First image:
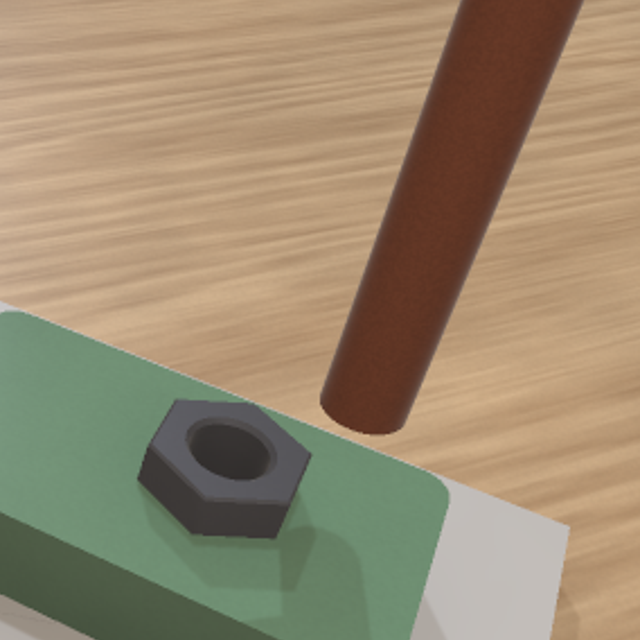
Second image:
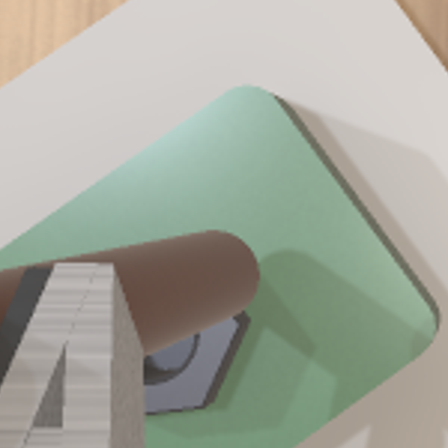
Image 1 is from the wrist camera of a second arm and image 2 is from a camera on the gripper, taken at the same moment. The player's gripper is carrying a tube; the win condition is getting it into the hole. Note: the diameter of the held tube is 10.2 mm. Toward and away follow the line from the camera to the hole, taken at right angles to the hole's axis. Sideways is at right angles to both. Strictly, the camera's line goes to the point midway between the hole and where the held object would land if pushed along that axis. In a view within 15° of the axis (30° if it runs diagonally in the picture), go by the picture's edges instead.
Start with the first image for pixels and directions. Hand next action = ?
Tilt the tube's back end 3° right, pivoting on its tip. Shift the tube 12.6 mm left. Then guide it straight in.
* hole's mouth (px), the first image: (231, 447)
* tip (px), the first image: (362, 407)
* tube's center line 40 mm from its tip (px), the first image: (482, 100)
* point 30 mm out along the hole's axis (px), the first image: (303, 259)
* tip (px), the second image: (213, 275)
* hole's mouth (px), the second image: (147, 335)
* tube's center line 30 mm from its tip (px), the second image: (139, 299)
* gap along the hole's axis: 13.5 mm
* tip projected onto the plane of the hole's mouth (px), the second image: (233, 270)
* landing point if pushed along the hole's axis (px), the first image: (326, 485)
